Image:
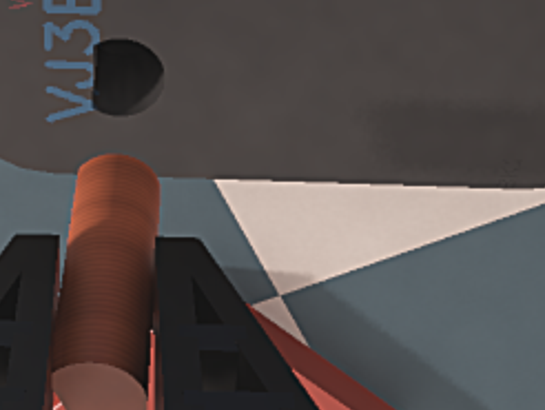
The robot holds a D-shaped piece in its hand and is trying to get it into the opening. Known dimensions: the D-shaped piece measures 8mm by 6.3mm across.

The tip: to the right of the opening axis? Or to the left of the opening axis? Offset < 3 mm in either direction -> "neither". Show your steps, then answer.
Tip at (116, 190), opening at (119, 78)
Gap along the axis ≈ 12.2 mm
Pushed straight in, it lands at (120, 116)
Its miss has a component of 2.5 px to the right
Scale that way ≈ 10.41 px/mm
Offset = 2.5 / 10.41 = 0.2 mm
Answer: neither

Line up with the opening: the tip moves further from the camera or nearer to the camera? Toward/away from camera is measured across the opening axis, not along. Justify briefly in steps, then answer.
Tip at (116, 190), opening at (119, 78)
Gap along the axis ≈ 12.2 mm
Pushed straight in, it lands at (120, 116)
Its miss has a component of 37.9 px further from the camera
Scale that way ≈ 8.88 px/mm
Offset = 37.9 / 8.88 = 4.3 mm
Answer: Nearer

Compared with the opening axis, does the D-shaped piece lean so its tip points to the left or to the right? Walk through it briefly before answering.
Tip at (116, 190)
20 mm back along its center line: (99, 343)
If it were straight, that would be at (108, 344)
The difference has a component of 8.8 px to the left
At about 12.98 px/mm, that's 8.8 / 12.98 = 0.7 mm
Its tail end leans asin(0.7 / 20) = 2° that way, so its tip points to the right
Answer: Right

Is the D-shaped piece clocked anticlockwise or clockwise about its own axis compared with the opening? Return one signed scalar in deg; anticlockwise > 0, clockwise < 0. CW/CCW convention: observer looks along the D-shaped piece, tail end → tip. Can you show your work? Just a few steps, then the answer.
Across its tip, its midline runs from (84, 200) to (148, 180)
Matched to the opening, that would run from (81, 188) to (151, 192)
So it's rolled about 24° anticlockwise
Answer: 24

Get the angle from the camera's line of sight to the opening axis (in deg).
31

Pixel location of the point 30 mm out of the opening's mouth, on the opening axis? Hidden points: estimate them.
(108, 284)
